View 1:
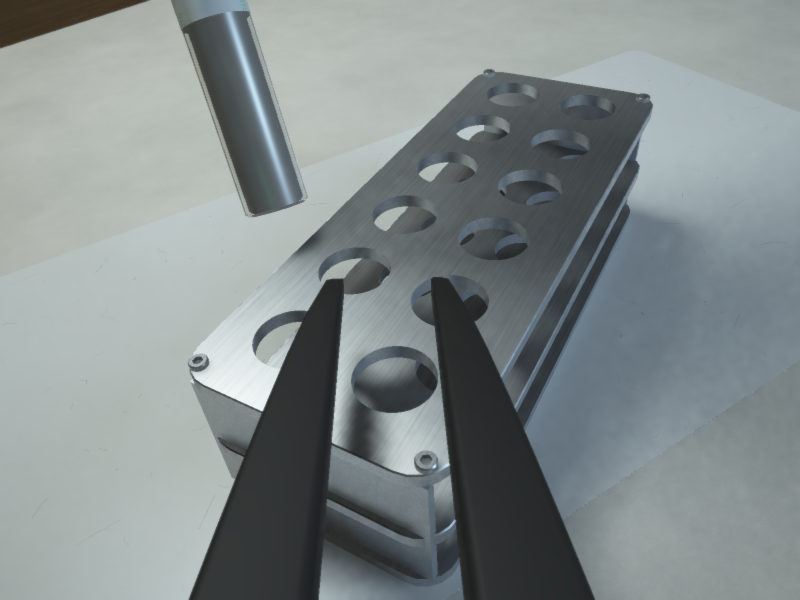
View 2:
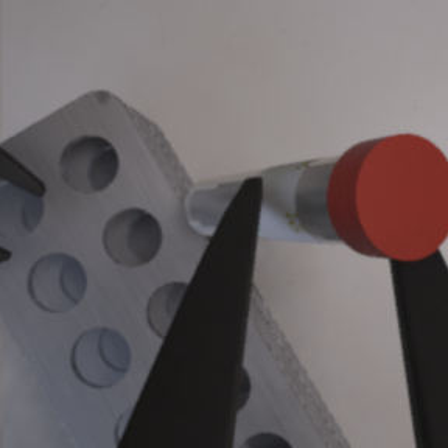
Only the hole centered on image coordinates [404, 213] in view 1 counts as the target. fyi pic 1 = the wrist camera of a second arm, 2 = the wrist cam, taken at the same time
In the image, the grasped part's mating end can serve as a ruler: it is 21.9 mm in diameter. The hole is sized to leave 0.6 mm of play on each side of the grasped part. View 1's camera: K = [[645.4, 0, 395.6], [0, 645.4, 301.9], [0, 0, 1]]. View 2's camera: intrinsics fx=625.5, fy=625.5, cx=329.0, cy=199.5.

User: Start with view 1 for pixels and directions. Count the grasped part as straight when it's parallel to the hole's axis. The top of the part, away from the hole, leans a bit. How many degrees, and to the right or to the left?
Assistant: 9° to the left

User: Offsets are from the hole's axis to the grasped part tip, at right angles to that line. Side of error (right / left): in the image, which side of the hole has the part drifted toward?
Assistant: Left

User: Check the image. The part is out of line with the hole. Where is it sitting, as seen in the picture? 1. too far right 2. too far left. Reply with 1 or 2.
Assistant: 2

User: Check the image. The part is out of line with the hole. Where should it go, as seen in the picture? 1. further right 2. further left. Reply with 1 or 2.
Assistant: 1

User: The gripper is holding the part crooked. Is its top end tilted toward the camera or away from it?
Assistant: away

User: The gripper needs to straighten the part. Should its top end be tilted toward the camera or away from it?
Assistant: toward
